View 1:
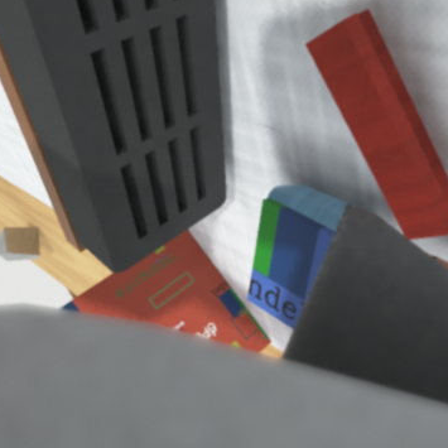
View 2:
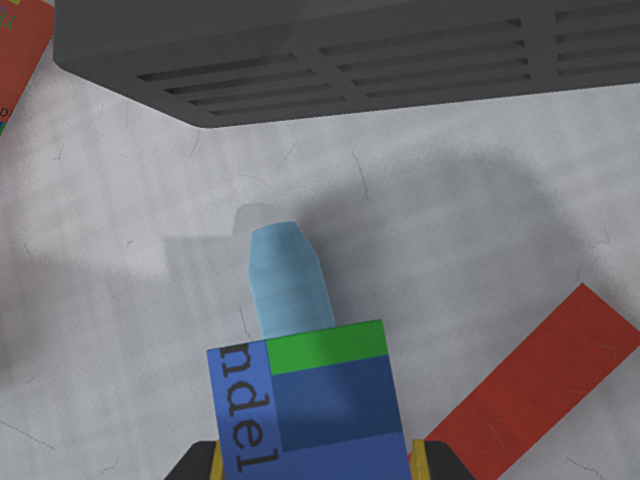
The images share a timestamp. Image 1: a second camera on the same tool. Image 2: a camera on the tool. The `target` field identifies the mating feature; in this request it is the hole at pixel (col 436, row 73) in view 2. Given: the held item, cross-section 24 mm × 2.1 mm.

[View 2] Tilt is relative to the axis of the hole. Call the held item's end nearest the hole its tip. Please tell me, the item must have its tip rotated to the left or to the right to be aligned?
To the right.
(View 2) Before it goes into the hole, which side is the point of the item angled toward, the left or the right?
It's angled toward the left.
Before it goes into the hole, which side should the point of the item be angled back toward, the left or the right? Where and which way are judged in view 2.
It should be angled back toward the right.
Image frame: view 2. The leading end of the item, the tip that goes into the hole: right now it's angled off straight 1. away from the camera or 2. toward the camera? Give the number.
1
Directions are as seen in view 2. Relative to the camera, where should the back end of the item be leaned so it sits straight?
Away from the camera
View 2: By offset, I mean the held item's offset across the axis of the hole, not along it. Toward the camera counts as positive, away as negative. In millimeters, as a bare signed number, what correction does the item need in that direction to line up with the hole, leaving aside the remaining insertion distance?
-3
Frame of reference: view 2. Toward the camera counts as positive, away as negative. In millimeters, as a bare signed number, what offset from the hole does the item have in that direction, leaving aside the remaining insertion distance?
3
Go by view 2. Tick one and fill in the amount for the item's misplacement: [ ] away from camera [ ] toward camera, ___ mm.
Toward camera, 3 mm
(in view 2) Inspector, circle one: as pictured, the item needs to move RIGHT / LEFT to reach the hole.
Right
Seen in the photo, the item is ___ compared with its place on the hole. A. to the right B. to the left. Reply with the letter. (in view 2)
B
